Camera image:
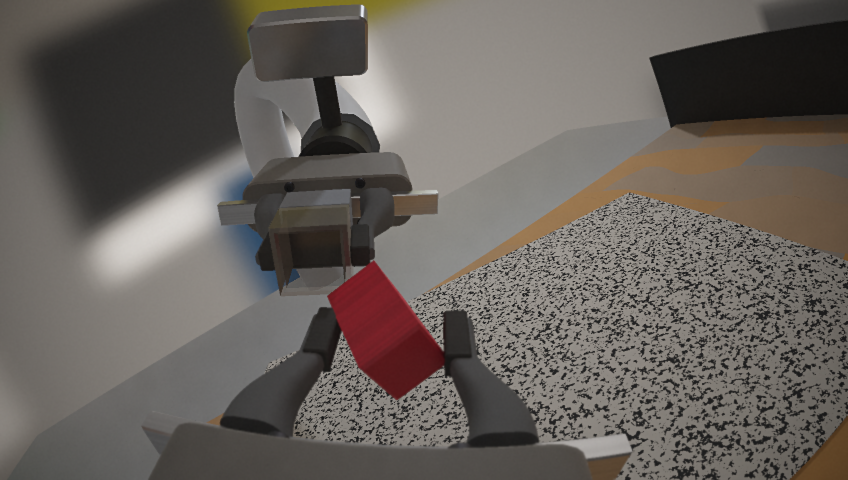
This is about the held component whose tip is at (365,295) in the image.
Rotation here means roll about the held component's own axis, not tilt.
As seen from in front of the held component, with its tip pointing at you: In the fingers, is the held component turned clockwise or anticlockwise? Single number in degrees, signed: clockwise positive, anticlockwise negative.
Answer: 30
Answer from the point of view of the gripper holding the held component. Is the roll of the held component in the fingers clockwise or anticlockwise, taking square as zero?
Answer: Anticlockwise
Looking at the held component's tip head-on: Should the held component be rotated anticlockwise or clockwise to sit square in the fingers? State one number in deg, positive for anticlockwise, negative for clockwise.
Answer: 30
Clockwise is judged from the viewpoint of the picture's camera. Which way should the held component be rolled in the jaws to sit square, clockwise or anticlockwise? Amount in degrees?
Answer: Clockwise, 30 deg
